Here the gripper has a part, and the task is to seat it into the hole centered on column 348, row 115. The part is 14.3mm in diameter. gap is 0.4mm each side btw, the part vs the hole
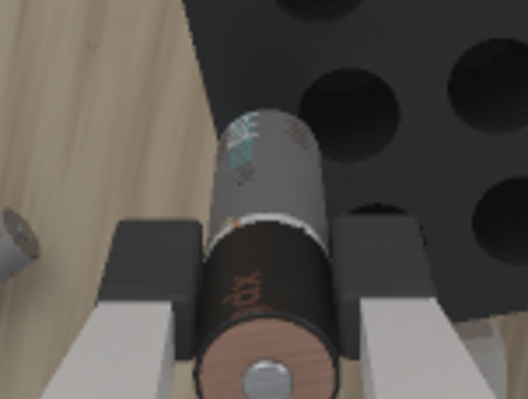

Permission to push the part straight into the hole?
No. Shift the part 0.012 m right. Then guide it straight in.
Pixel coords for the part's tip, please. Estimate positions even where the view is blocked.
[267, 156]
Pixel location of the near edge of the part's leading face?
[264, 108]
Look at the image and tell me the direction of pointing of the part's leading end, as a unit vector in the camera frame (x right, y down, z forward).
[0.01, -0.30, 0.95]
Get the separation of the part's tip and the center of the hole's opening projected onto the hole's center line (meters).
0.013
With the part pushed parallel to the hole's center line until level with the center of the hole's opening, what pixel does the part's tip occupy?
[268, 119]
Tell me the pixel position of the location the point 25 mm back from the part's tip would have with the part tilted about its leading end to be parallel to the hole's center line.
[264, 248]
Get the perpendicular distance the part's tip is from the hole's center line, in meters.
0.012
